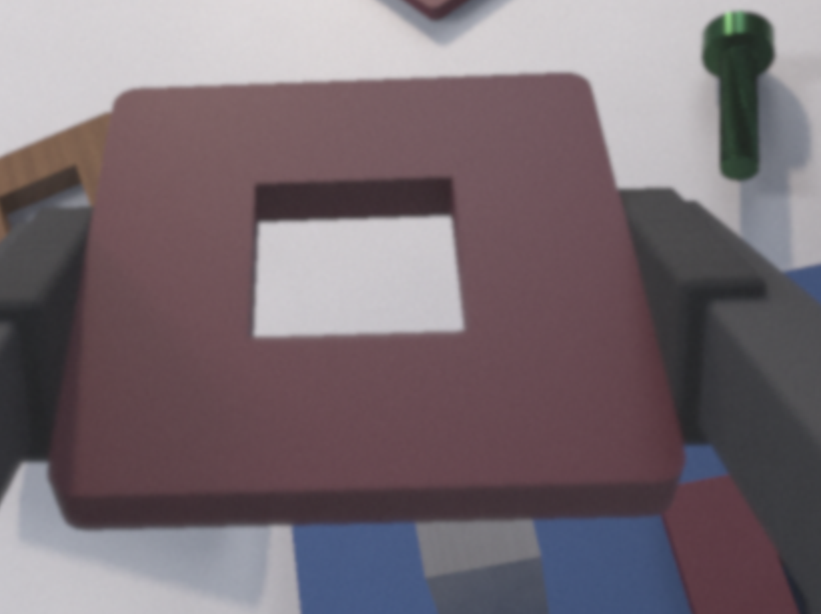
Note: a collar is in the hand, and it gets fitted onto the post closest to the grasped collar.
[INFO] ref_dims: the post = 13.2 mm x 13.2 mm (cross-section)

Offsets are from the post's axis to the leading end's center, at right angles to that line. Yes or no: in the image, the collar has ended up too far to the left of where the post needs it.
Yes
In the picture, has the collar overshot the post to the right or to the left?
It has overshot to the left.
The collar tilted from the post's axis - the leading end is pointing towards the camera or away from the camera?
Towards
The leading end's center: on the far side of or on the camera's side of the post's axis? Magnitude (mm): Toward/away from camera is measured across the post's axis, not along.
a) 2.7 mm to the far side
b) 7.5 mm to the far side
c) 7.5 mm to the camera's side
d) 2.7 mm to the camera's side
a
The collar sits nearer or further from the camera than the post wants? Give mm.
Further, 2.7 mm.
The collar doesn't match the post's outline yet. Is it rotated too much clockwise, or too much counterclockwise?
It's rotated too much clockwise.
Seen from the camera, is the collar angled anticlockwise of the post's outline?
No
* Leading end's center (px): [357, 291]
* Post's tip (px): [471, 513]
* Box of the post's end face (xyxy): [406, 451, 540, 577]
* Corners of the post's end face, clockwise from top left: [406, 473], [515, 451], [540, 556], [425, 577]
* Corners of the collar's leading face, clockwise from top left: [123, 127], [581, 111], [679, 518], [56, 533]
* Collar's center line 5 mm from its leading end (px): [356, 253]
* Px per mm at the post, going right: 8.6
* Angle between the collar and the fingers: 62°
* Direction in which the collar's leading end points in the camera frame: [0.05, 0.69, 0.72]
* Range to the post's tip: 14.4 cm
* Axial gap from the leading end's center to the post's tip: 44.9 mm
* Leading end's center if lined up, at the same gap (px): [419, 300]
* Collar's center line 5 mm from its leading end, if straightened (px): [346, 259]
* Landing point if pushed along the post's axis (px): [424, 503]
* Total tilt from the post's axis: 11°
